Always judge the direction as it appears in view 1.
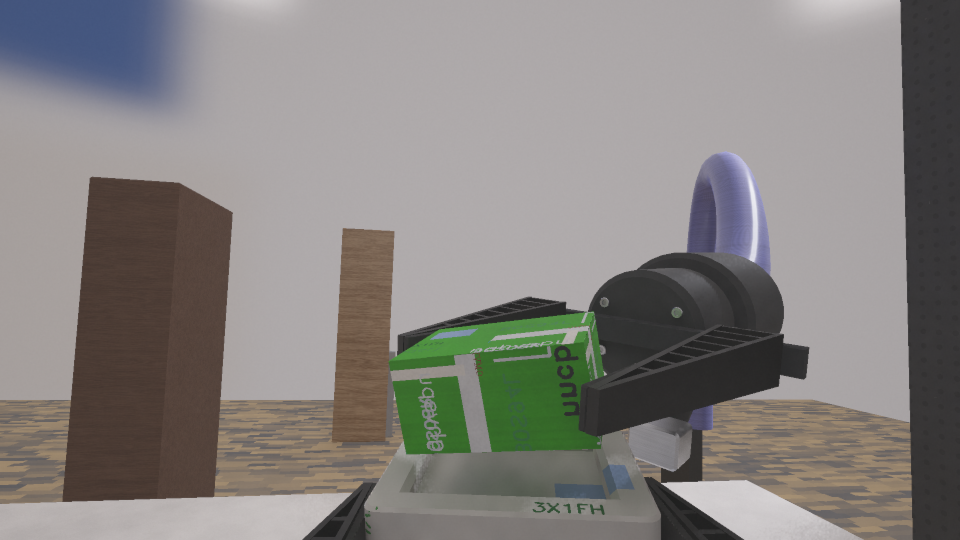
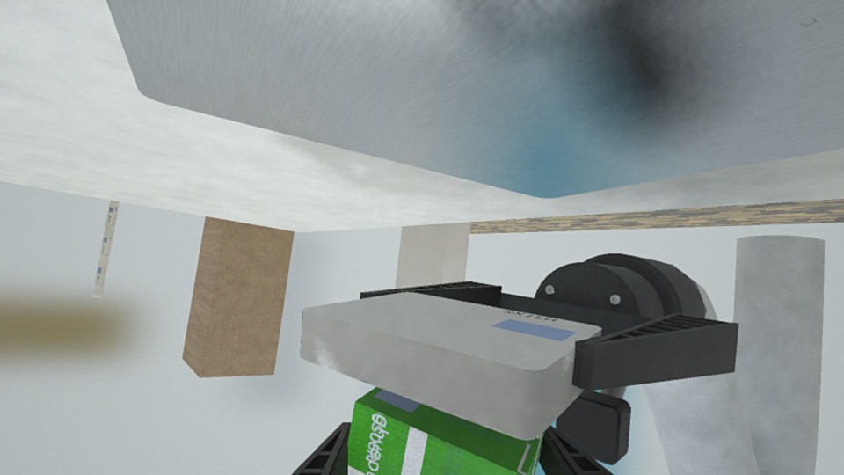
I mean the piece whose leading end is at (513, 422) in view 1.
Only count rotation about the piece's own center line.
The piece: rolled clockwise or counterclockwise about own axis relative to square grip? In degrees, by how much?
25 deg counterclockwise
